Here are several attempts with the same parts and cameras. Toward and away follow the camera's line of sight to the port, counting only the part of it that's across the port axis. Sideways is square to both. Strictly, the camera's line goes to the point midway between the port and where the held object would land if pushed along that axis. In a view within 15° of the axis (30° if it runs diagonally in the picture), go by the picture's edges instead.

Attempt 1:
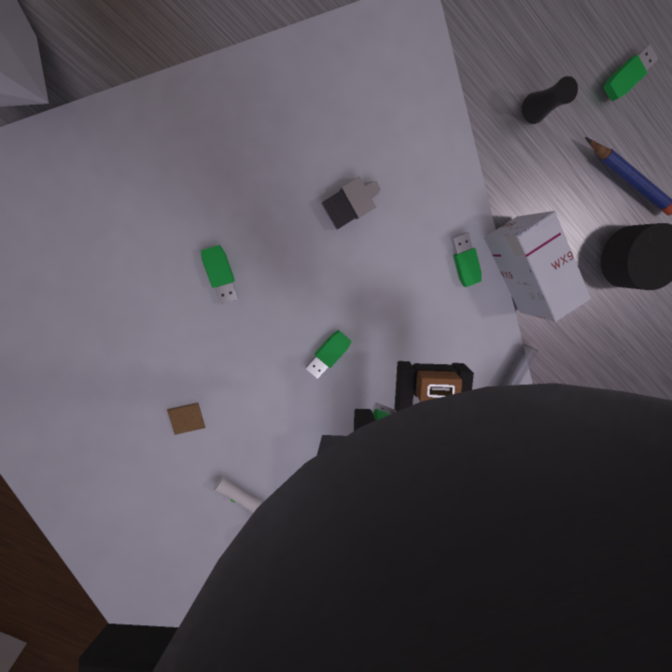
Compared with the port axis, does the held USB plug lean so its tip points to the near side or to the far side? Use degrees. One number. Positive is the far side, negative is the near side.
0
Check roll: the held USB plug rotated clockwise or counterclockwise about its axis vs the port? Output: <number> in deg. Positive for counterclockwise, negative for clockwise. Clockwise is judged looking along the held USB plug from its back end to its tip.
-21
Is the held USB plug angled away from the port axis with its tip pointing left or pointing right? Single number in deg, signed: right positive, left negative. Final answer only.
0
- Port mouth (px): x=441, y=391

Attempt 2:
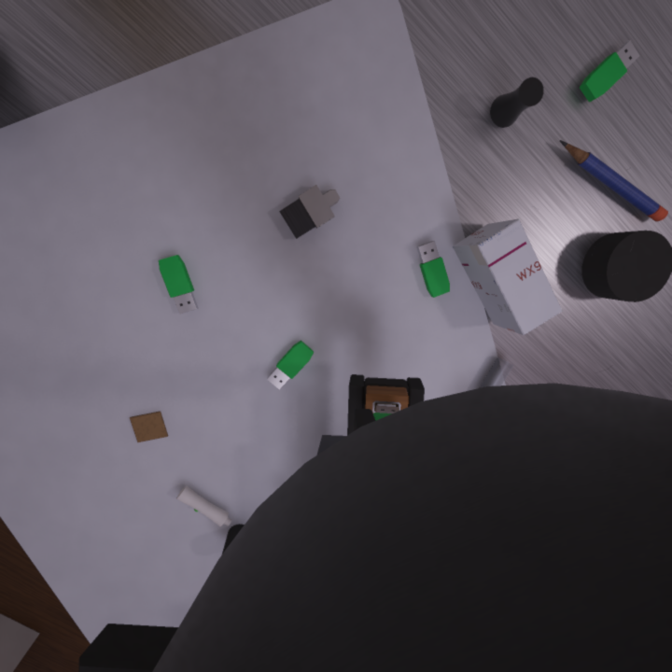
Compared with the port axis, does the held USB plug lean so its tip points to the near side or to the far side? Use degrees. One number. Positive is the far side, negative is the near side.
0
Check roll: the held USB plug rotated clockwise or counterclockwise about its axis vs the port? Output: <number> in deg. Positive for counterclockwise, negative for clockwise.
0
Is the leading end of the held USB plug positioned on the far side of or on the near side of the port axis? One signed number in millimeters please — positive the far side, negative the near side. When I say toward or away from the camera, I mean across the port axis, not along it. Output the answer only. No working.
0
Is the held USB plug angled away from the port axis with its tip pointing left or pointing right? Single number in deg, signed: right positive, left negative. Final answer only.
0
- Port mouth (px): x=386, y=407

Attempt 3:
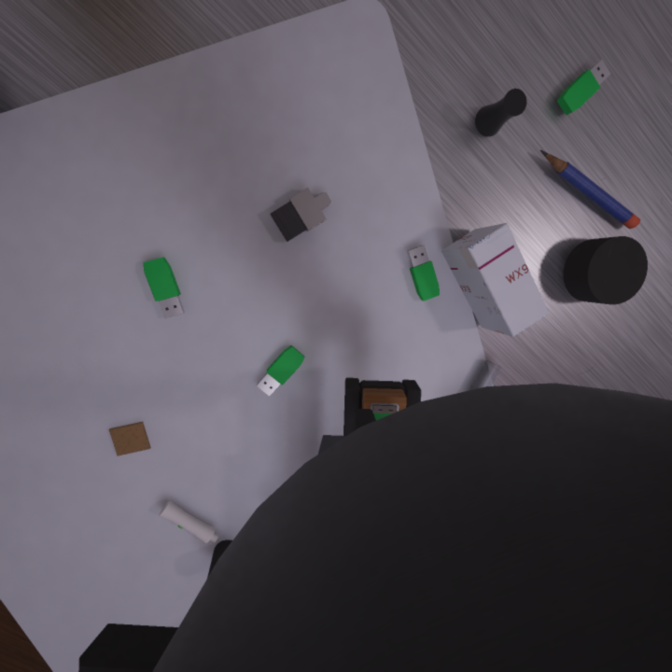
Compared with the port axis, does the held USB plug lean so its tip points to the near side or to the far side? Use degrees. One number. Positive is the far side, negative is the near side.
-2
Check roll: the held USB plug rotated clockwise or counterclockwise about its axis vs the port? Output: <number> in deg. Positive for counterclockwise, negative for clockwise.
0
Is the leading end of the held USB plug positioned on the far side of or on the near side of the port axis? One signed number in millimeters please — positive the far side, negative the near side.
0
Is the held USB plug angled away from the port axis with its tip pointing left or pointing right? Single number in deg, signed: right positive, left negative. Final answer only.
1
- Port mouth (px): x=384, y=409

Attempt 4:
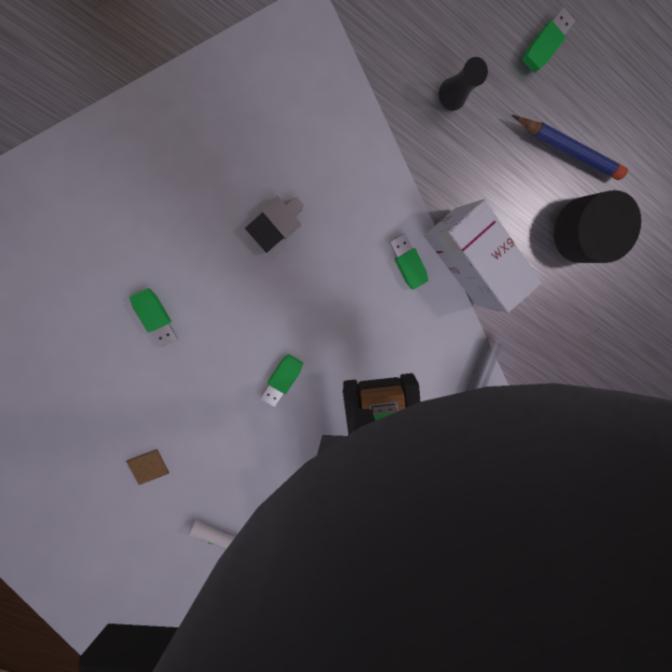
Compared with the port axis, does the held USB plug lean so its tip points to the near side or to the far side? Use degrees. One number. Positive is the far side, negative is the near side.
0
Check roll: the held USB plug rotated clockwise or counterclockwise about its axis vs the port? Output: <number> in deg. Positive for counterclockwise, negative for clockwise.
0
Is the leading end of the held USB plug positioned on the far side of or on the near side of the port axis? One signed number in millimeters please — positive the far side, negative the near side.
0
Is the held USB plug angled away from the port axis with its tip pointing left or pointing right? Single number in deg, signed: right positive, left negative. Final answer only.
0
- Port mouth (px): x=383, y=409

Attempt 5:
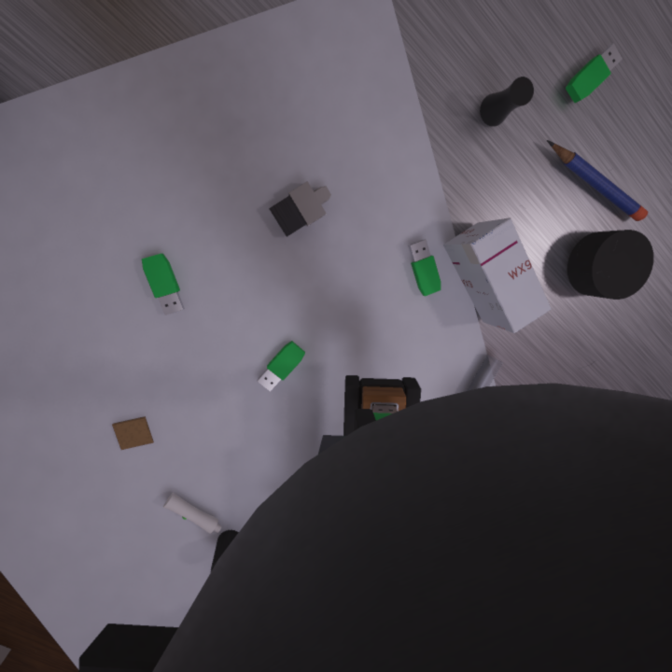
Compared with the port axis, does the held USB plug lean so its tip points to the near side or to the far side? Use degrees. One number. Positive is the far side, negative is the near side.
0
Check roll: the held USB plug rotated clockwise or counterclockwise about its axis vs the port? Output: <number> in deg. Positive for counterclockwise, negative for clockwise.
0
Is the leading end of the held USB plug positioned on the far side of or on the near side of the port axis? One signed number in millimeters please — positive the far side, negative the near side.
0
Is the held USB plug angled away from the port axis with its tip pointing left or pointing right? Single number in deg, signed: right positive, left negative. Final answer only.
0
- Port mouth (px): x=384, y=408

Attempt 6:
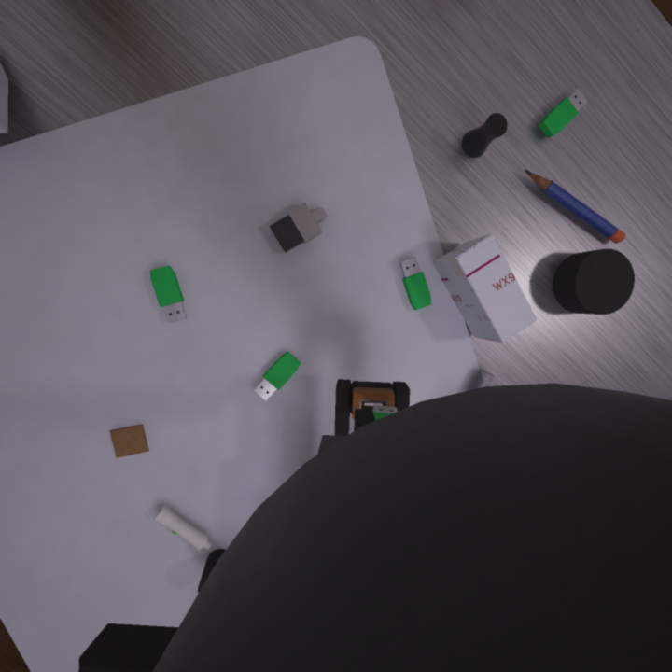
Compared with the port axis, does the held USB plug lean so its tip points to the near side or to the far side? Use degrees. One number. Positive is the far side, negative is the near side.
-7
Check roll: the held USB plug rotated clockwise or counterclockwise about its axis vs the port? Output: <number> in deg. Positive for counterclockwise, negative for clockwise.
-5
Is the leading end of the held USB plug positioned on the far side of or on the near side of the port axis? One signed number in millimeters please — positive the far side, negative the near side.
1
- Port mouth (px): x=373, y=406

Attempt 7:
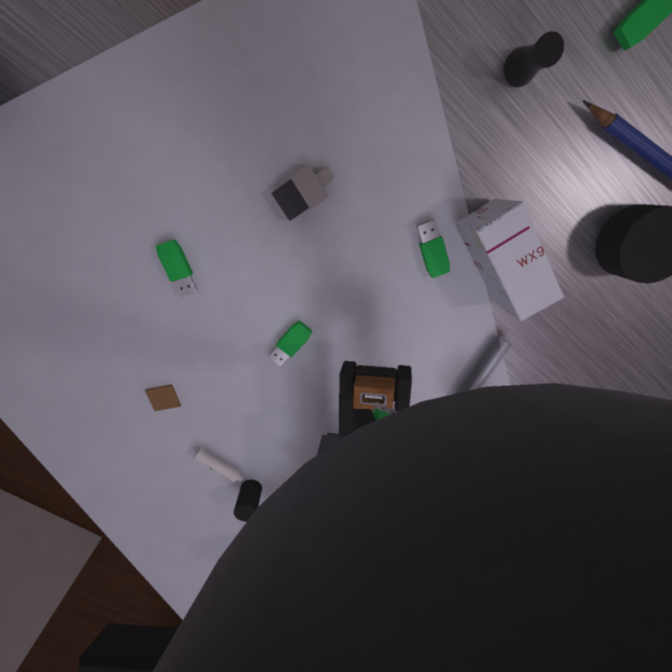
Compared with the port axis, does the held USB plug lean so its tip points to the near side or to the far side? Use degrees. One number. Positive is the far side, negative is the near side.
10
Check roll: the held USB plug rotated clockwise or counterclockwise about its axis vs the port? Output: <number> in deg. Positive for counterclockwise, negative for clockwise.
-22
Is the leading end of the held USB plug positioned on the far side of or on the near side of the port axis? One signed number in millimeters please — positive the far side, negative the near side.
-2
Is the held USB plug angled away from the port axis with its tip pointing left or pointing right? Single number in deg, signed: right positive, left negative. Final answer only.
-6
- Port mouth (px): x=373, y=399
